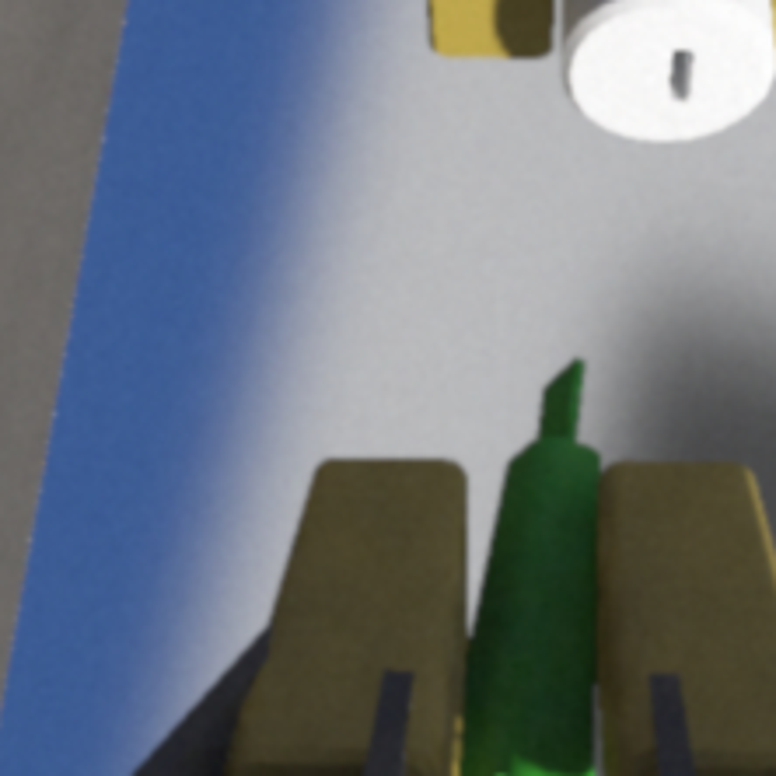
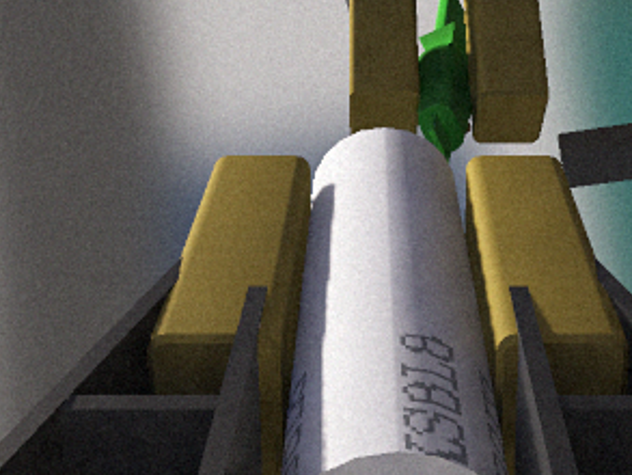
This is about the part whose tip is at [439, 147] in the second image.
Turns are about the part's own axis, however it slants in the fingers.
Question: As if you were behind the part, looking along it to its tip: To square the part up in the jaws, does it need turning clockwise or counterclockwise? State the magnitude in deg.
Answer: Counterclockwise, 26°
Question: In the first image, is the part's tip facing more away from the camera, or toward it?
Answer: Away
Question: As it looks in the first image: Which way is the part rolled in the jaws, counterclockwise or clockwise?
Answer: Clockwise
